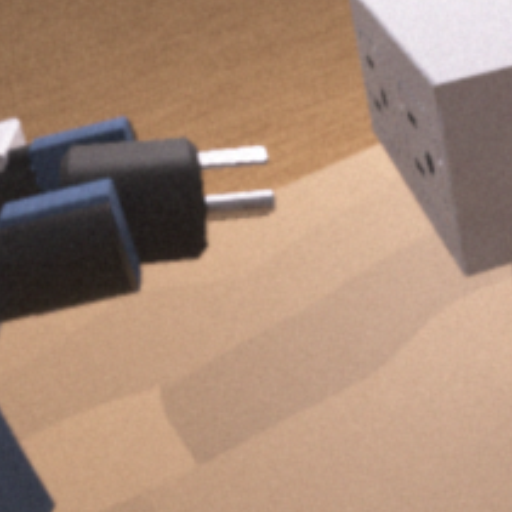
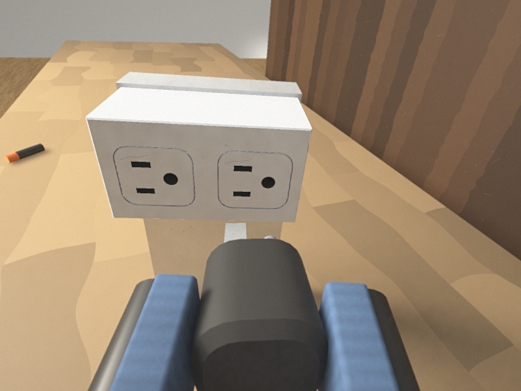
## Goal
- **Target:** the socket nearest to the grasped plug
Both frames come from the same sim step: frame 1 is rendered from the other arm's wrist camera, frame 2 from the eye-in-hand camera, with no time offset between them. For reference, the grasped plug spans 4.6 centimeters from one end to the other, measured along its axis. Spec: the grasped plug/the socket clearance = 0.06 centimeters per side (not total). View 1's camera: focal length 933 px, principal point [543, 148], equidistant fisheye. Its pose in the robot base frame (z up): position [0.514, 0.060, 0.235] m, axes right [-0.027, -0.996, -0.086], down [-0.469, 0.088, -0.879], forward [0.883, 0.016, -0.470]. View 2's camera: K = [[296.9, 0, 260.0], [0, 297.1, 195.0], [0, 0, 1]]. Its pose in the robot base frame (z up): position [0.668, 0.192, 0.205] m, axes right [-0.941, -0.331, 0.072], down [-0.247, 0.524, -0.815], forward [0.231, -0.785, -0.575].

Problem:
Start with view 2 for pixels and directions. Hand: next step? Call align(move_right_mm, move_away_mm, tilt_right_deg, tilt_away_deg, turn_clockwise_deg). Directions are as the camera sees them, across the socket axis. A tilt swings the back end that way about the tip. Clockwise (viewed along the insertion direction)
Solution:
align(1.9, 0.1, -1, 11, 3)
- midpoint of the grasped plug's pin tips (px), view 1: [270, 190]
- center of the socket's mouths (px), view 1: [422, 152]
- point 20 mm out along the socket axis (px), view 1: [338, 175]
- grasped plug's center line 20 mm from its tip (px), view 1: [182, 198]
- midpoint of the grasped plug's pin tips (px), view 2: [251, 241]
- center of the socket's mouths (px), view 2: [254, 182]
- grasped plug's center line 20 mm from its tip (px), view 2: [254, 282]
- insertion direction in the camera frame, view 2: [-0.05, -0.58, 0.81]
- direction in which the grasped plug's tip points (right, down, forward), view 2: [-0.06, -0.41, 0.91]
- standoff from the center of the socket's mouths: 36 mm
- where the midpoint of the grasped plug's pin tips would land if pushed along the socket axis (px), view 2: [250, 182]
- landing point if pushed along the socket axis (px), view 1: [420, 149]

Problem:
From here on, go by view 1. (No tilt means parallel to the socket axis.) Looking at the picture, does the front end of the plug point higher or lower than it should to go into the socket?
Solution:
lower

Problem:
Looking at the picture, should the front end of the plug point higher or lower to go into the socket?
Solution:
higher
